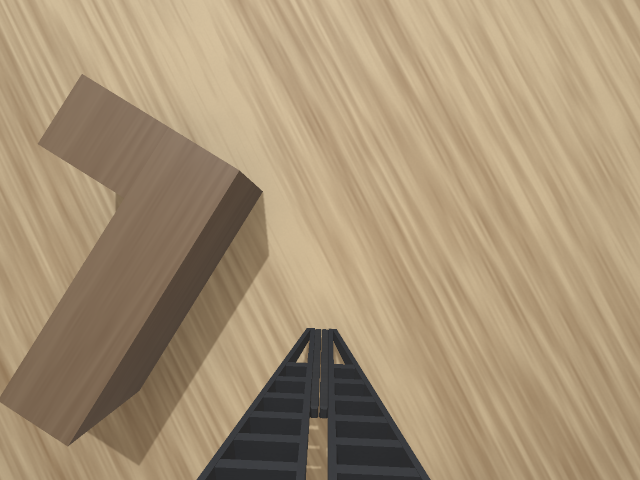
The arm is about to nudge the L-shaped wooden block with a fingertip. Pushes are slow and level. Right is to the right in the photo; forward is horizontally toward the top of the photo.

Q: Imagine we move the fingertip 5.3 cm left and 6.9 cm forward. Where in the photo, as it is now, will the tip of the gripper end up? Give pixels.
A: [187, 155]

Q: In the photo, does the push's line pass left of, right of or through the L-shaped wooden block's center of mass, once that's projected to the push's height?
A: Right of it

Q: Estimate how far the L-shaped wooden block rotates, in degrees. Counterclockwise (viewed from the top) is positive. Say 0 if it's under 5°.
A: 36
